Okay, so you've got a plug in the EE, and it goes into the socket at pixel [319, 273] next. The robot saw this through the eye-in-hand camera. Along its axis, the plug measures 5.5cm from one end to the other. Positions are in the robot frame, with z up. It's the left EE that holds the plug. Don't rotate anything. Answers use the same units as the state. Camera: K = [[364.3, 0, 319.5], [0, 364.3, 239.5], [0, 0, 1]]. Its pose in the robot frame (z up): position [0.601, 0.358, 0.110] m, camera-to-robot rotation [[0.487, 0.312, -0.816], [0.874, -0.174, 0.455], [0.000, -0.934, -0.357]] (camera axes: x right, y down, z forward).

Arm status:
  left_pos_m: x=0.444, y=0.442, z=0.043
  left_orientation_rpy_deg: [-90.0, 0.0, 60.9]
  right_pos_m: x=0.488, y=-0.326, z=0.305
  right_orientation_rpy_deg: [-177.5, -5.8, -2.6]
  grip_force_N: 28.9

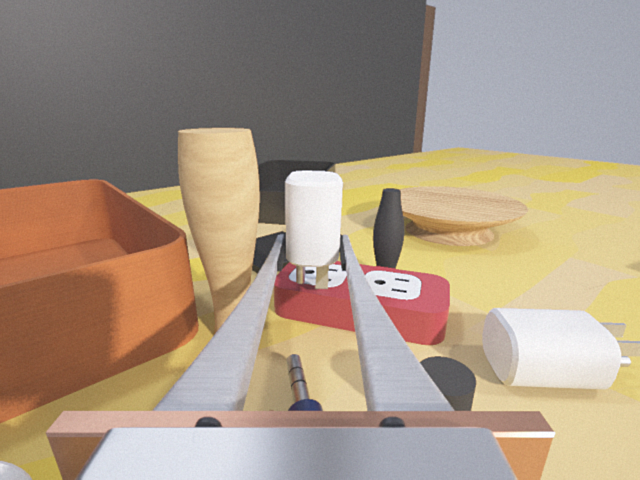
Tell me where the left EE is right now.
x=0.444, y=0.442, z=0.043

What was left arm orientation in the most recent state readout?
[-90.0, 0.0, 60.9]
